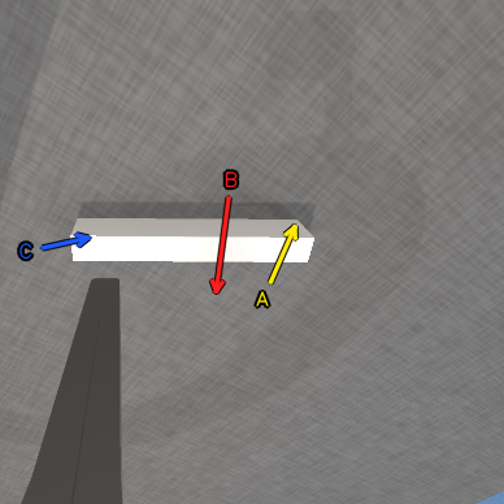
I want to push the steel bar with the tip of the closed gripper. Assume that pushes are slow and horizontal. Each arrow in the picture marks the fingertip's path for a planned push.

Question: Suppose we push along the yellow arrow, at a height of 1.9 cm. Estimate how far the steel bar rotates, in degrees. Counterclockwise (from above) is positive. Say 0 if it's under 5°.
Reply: 13
